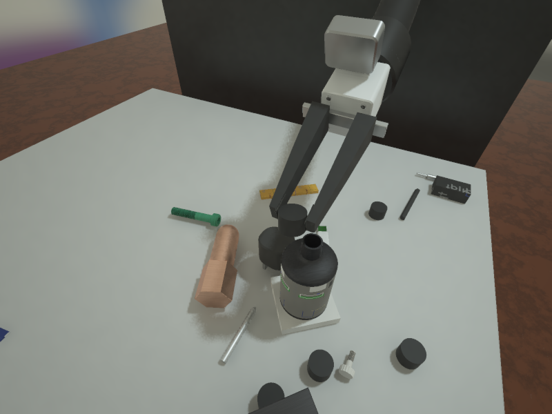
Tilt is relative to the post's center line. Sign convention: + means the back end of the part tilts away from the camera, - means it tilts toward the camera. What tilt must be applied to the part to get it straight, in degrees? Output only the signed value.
-9
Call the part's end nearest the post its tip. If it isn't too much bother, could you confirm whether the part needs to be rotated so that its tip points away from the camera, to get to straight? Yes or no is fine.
Yes
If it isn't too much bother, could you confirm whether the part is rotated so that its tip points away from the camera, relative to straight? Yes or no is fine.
No
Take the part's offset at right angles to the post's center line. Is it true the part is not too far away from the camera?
Yes
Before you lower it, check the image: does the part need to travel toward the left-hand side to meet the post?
No
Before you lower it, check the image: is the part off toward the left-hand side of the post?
Yes
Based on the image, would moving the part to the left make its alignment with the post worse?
Yes
